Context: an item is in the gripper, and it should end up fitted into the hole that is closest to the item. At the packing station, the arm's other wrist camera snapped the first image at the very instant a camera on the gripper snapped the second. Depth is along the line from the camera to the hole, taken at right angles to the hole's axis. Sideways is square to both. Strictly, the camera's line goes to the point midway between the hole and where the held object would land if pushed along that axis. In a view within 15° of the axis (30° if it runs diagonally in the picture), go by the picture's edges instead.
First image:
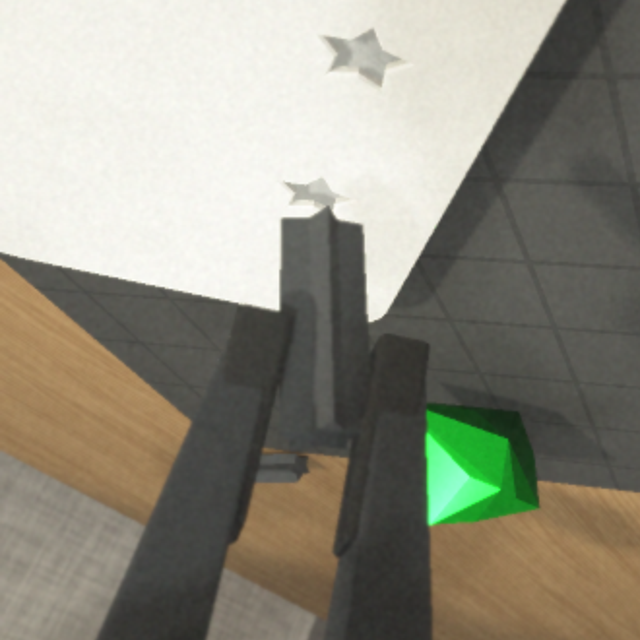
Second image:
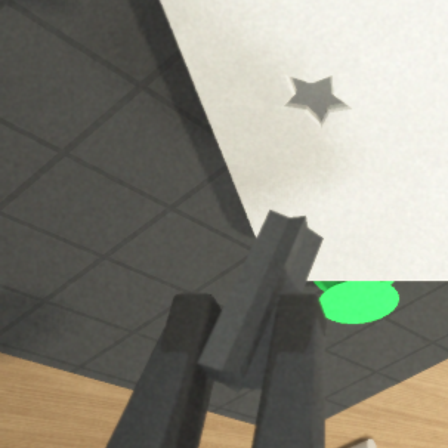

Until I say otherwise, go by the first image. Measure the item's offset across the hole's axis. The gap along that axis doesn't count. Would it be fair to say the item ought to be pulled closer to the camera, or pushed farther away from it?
pushed
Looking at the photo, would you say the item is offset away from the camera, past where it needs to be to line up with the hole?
No
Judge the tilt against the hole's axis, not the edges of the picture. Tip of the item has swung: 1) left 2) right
1
